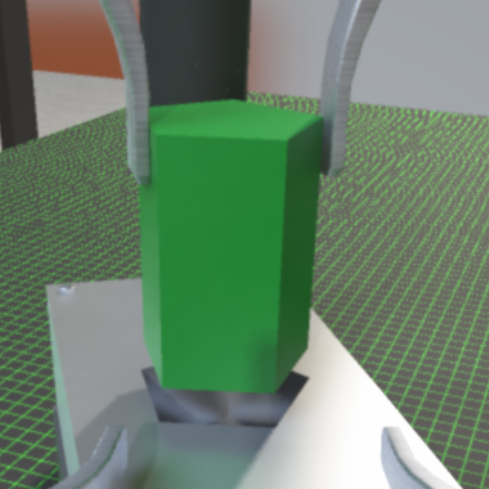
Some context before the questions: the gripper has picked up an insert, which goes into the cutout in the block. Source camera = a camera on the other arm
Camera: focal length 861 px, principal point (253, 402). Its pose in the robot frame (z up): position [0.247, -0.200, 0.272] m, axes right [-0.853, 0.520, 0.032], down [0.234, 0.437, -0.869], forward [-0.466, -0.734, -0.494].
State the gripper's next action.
It's lined up and straight, so guide it straight in.

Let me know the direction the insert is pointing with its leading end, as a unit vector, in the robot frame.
[0.00, 0.00, -1.00]

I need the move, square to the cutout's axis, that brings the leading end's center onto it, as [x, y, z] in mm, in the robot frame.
[0.0, 0.0, 0.0]

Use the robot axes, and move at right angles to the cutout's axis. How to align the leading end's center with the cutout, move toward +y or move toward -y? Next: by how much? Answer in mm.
0.0 mm
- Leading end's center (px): (223, 356)
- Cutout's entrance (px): (223, 386)
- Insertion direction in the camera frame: [-0.03, 0.87, 0.49]
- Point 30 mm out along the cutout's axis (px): (225, 264)
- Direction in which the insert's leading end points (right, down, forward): [-0.03, 0.87, 0.49]
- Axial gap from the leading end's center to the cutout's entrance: 7.9 mm
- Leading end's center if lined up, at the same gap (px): (223, 356)
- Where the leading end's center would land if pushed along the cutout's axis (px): (223, 386)
